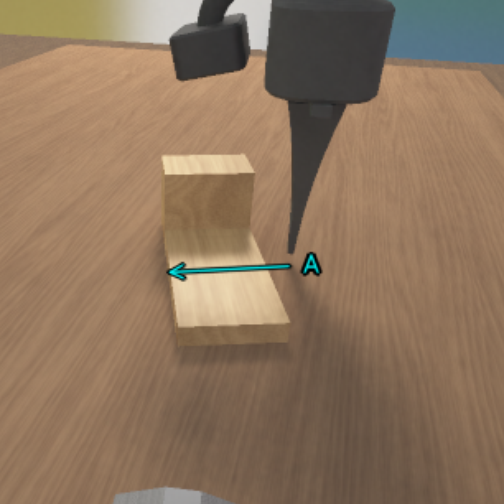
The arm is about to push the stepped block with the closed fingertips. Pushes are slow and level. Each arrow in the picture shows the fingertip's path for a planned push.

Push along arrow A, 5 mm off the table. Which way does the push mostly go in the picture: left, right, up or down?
left

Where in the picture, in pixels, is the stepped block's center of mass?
(210, 230)

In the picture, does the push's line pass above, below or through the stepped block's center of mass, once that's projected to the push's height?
Below it

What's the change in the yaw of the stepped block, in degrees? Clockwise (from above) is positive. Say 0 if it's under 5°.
45
